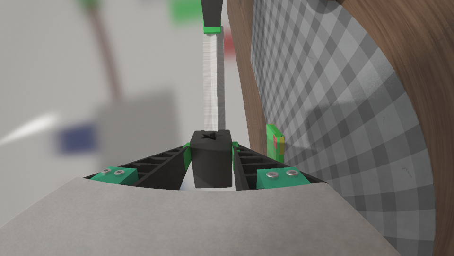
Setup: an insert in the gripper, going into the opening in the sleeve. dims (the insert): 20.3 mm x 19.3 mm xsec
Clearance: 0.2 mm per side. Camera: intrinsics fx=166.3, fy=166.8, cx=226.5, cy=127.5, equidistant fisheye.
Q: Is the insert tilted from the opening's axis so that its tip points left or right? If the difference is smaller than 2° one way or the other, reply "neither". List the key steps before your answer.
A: Tip at (214, 130)
50 mm back along its center line: (212, 76)
If it were straight, that would be at (212, 75)
The difference has a component of 0.6 px right
At about 1.11 px/mm, that's 0.6 / 1.11 = 0.5 mm
Its rear end leans asin(0.5 / 50) = 1° that way, so its tip points left
Answer: neither

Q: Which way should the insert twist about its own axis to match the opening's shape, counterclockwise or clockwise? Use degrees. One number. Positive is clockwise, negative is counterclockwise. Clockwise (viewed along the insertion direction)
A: 2

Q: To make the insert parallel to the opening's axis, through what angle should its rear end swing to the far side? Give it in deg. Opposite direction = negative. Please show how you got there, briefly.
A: If it were straight, the insert would be seen about 72° from end-on
It's seen about 82° from end-on
Its rear end leans 82 - 72 = 10° to the far side, so its tip points to the near side
Answer: -10
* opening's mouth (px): (211, 135)
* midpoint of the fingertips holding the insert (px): (212, 36)
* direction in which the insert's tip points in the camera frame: [0.02, 0.99, 0.14]
